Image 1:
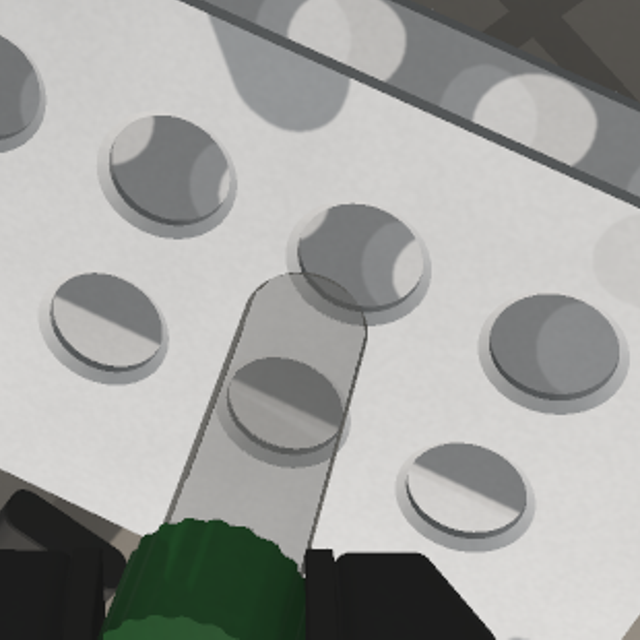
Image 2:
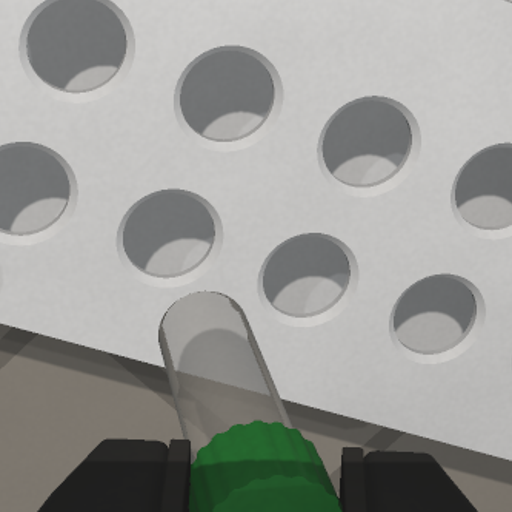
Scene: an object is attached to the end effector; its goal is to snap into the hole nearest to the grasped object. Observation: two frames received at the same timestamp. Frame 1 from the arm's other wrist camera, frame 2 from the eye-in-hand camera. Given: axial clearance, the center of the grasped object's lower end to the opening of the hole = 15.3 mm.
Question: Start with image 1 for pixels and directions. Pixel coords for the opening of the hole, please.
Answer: (357, 264)
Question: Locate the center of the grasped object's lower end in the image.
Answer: (307, 318)
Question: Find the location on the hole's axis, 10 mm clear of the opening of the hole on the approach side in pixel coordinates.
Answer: (336, 325)
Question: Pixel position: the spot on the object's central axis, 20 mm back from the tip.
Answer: (254, 482)
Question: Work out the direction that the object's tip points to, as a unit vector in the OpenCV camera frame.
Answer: [0.26, -0.50, 0.82]
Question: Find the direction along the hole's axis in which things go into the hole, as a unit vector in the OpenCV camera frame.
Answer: [0.28, -0.46, 0.84]
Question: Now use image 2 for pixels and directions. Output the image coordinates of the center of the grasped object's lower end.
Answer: (202, 328)
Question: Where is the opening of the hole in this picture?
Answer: (170, 239)
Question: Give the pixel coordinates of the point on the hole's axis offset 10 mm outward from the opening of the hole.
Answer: (182, 276)
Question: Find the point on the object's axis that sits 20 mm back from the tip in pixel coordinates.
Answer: (233, 421)
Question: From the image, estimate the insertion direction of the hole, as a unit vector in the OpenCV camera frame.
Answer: [-0.18, -0.35, 0.92]
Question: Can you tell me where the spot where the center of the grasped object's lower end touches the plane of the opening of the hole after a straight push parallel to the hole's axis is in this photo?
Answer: (181, 268)
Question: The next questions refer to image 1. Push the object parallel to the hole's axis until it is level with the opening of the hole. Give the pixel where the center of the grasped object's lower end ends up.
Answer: (342, 224)
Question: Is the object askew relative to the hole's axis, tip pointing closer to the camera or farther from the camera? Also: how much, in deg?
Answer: 2° closer
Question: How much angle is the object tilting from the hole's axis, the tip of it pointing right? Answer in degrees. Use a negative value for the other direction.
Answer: -1
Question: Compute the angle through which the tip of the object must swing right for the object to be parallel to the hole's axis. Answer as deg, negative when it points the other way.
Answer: 1
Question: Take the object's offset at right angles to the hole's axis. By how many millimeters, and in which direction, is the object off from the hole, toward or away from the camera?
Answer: 3 mm toward the camera
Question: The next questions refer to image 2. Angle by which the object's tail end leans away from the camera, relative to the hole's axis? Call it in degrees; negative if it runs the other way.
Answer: -3
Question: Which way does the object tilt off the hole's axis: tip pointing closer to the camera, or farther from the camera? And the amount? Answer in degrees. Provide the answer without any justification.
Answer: 3° farther
